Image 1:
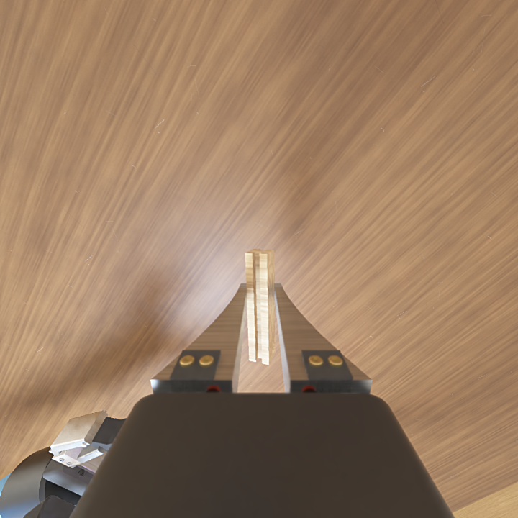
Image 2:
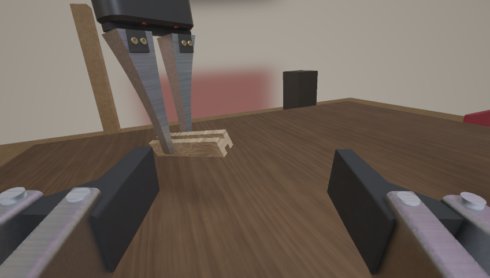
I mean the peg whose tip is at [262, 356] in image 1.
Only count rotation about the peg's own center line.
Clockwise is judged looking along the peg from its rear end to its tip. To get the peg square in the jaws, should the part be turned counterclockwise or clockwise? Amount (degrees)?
21° counterclockwise
